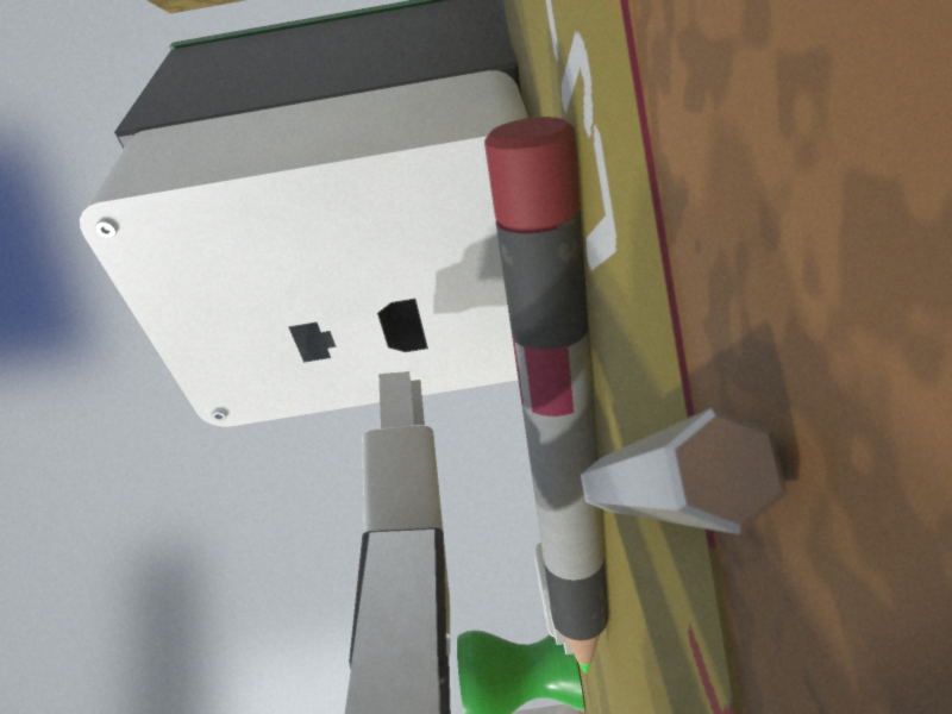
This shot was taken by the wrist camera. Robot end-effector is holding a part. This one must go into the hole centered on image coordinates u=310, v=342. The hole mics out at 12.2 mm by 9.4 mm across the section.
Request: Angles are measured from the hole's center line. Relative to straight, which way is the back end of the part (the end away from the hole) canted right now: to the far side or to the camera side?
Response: Far side
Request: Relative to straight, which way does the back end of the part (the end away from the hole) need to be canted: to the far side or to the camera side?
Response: Camera side
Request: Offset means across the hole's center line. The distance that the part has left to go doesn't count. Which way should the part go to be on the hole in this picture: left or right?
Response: left
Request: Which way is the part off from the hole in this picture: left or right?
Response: right
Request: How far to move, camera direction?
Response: 7.3 mm away from the camera.
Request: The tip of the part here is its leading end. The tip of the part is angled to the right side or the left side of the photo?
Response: It is angled to the left side.
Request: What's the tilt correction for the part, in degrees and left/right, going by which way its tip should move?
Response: 3.4° right
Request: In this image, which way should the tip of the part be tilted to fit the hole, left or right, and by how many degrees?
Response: Right, 3.4 degrees
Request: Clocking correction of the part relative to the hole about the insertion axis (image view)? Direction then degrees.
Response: CCW 8.2 deg
